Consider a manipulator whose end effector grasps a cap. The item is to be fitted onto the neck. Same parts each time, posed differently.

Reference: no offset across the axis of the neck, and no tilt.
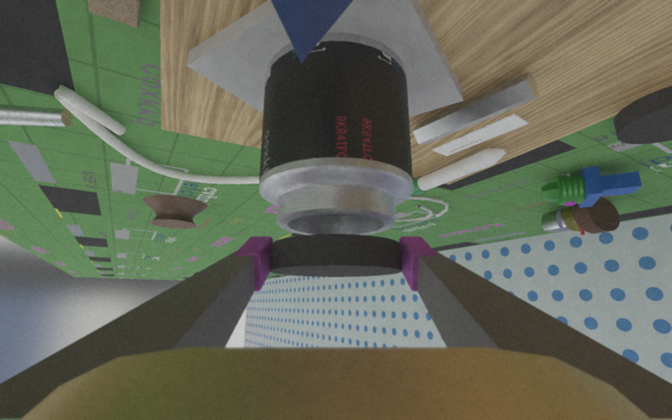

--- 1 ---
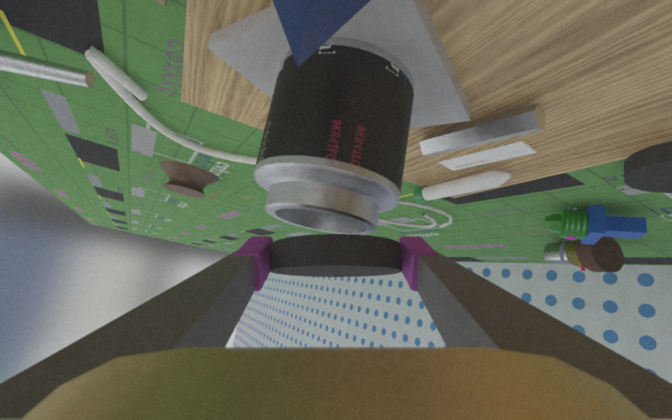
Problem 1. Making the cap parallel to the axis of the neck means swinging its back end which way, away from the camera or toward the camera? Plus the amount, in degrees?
away, 2°

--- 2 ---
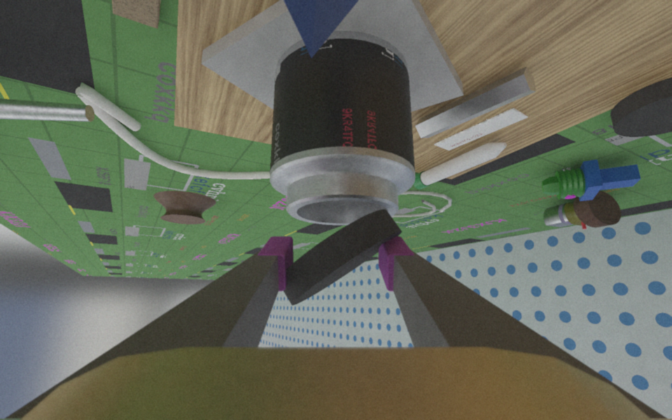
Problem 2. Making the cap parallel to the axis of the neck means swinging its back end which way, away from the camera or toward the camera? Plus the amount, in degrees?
away, 1°

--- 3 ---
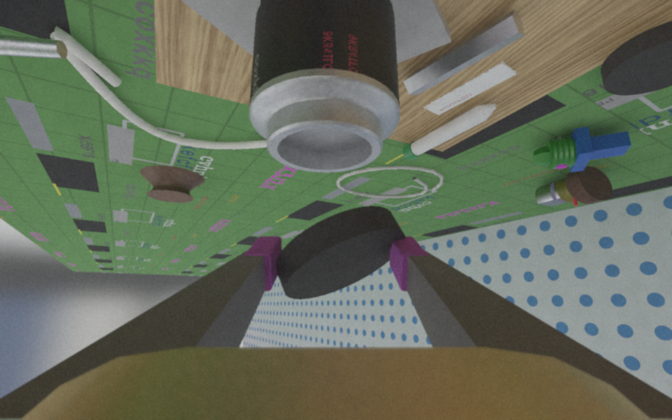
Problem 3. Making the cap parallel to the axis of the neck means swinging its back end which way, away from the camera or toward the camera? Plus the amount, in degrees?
away, 15°

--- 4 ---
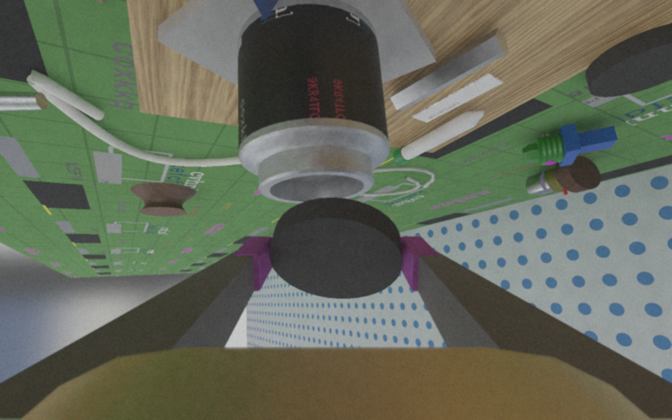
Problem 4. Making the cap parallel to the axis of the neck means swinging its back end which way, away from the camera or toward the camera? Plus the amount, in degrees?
away, 32°

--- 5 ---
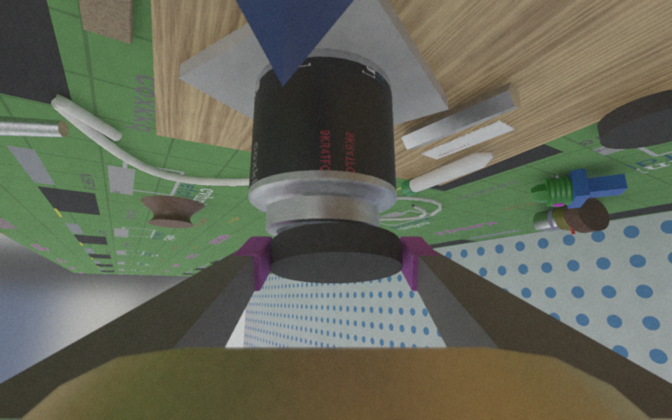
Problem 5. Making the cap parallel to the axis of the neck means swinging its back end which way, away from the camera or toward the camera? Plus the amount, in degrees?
away, 9°

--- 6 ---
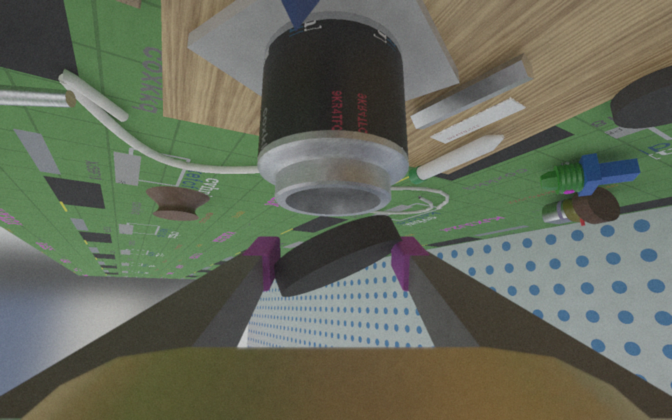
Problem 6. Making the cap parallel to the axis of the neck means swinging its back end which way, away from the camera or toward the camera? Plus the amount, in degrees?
away, 4°

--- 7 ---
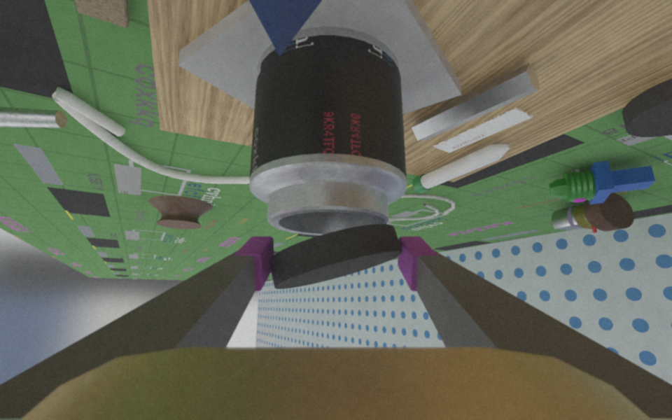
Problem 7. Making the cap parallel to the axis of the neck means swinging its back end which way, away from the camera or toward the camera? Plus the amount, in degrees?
away, 2°
